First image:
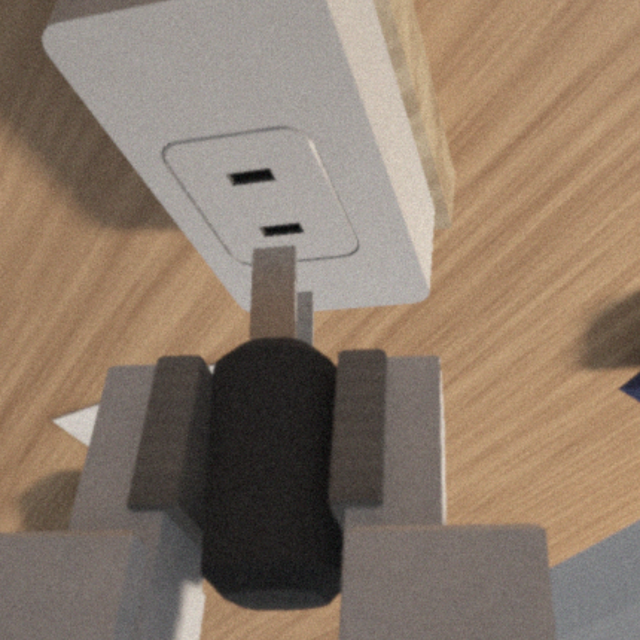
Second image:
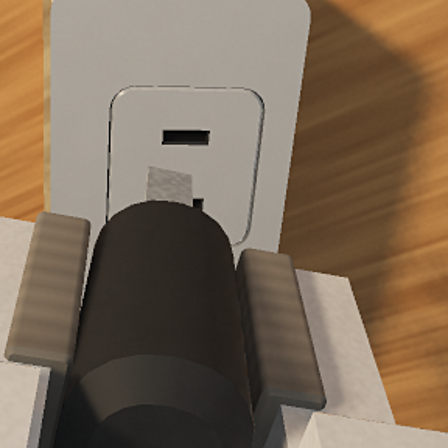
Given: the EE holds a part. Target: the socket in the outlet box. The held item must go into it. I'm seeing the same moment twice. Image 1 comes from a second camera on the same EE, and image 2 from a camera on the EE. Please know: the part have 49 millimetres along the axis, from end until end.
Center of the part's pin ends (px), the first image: [285, 271]
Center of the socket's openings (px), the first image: [266, 204]
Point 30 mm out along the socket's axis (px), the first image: [235, 364]
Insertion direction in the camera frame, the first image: [0.07, -0.88, 0.46]
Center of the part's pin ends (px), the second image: [159, 212]
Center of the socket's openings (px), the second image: [183, 171]
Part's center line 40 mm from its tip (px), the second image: [149, 412]
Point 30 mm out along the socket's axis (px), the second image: [206, 293]
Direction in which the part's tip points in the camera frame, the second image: [0.03, -0.32, 0.95]
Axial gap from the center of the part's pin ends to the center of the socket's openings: 13.2 mm
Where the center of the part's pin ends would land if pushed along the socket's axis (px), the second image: [154, 165]
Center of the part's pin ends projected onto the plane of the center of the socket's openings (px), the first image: [296, 205]
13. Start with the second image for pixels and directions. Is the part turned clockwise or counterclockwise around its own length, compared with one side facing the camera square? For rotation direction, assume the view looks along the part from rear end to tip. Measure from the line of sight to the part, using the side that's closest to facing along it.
Clockwise
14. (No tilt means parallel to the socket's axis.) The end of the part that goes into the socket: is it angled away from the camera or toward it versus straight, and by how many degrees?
Away from the camera, 6°
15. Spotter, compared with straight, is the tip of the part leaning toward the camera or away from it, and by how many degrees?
Away from the camera, 6°
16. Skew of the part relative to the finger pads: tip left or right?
Right
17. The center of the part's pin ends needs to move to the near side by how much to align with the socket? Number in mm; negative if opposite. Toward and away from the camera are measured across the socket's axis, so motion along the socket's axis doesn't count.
-2.0
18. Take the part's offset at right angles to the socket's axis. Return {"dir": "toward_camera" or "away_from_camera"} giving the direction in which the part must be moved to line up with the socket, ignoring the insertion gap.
{"dir": "away_from_camera"}
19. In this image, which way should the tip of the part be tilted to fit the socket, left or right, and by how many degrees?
Left, 5 degrees
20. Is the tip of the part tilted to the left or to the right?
The tip is tilted to the right.
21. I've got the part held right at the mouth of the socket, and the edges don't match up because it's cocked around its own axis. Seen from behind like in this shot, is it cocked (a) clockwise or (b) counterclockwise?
a
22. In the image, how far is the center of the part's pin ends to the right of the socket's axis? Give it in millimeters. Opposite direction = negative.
-4.5
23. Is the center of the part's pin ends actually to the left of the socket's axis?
Yes
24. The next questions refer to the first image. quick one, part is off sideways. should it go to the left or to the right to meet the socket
to the left
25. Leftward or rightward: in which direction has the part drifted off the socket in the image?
Rightward
